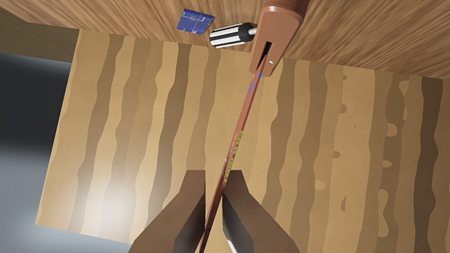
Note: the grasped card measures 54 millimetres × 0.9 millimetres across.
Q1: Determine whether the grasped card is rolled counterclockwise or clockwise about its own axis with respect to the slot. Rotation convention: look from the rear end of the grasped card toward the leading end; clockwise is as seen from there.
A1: Clockwise
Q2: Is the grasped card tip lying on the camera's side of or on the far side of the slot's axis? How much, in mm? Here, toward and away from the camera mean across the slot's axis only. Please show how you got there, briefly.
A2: Leading end at (258, 69), slot at (263, 59)
Gap along the axis ≈ 10.3 mm
Pushed straight in, it lands at (264, 50)
Its miss has a component of 8.9 px towards the camera
Scale that way ≈ 0.59 px/mm
Offset = 8.9 / 0.59 = 15.1 mm
So: Camera's side, 15.1 mm
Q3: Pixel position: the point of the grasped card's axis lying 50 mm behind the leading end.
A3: (225, 168)
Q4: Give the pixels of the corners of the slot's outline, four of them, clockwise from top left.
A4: (267, 41), (272, 43), (260, 71), (256, 70)
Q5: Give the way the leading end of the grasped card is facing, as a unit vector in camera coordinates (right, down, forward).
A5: [0.32, -0.94, 0.11]
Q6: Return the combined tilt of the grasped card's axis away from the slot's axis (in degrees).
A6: 0 deg
